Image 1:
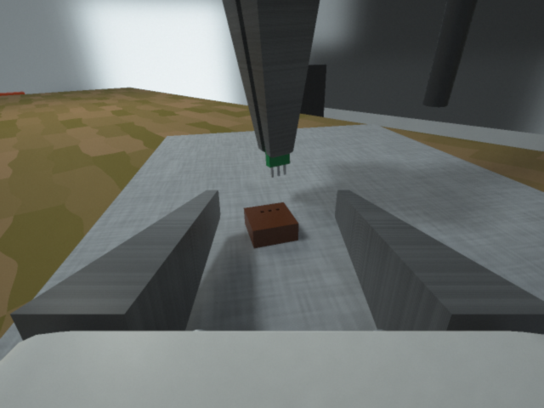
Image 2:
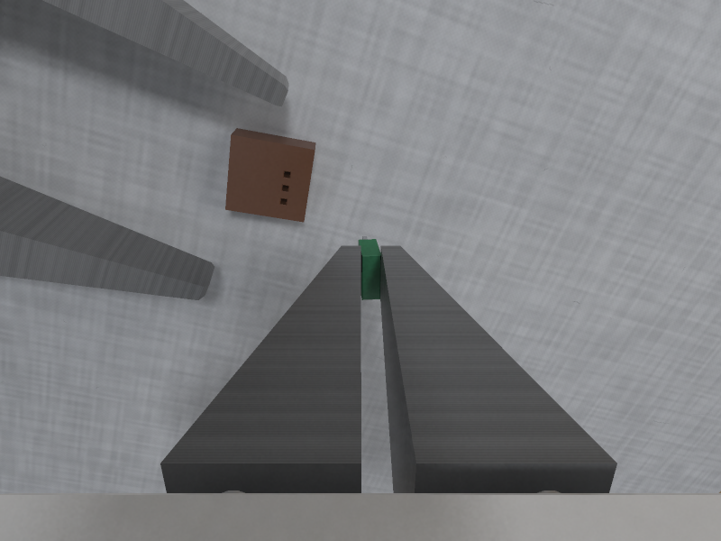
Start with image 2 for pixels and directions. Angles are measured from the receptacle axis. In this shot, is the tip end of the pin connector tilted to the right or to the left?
It's tilted to the left.
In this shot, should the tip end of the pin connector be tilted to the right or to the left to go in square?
It should be tilted to the right.
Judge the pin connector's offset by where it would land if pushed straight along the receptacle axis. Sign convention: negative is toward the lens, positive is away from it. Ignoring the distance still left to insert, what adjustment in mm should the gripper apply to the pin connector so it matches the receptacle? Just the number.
-20
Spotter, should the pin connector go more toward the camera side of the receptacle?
Yes
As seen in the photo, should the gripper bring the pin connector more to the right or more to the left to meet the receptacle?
It should bring it more to the left.
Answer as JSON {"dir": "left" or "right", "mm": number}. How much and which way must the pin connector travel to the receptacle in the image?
{"dir": "left", "mm": 29}
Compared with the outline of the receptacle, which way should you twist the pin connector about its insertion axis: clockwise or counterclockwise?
Twist it clockwise.
